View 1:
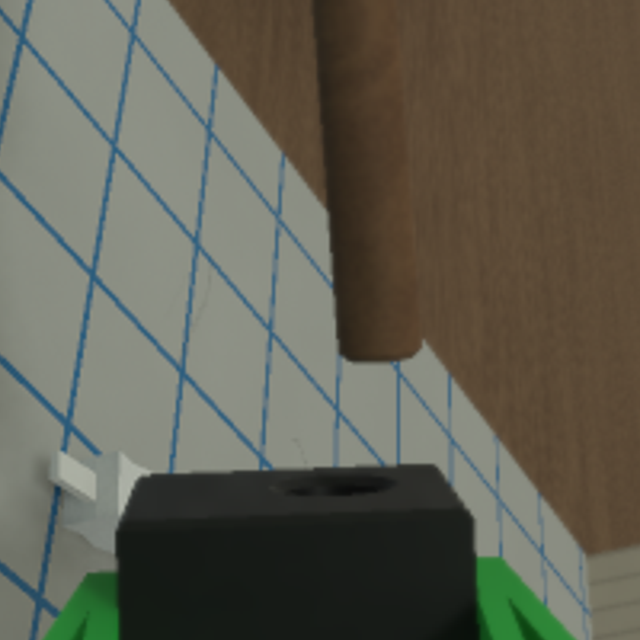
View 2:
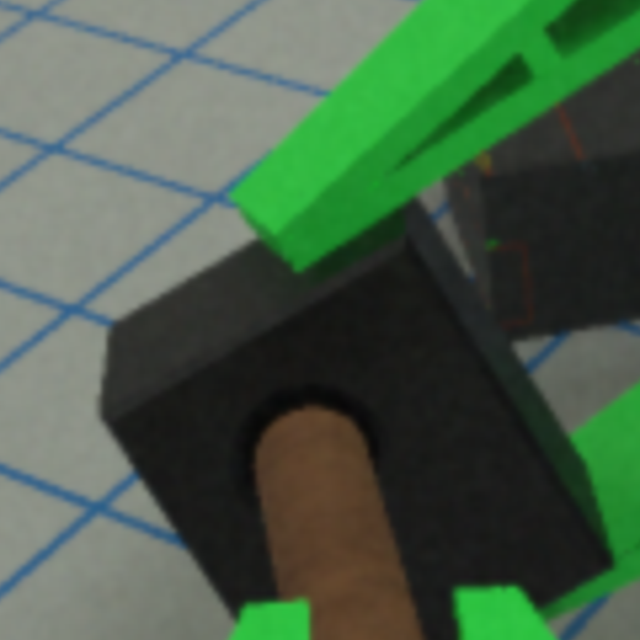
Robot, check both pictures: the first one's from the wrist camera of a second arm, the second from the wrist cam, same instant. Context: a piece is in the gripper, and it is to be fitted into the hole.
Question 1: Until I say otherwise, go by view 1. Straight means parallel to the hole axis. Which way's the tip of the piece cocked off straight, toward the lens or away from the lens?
Away
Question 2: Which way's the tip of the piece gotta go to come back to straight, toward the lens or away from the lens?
Toward
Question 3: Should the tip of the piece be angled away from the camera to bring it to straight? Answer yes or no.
no
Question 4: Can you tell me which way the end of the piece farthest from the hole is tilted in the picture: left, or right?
Left
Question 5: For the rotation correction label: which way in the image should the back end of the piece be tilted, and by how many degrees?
Right, 2°
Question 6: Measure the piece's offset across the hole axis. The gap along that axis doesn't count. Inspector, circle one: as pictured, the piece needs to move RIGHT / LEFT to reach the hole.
Left
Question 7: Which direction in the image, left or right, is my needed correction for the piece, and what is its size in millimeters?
Left, 5 mm
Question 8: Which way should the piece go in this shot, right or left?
It should go left.
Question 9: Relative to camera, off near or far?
Near
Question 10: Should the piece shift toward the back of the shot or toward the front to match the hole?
Toward the back
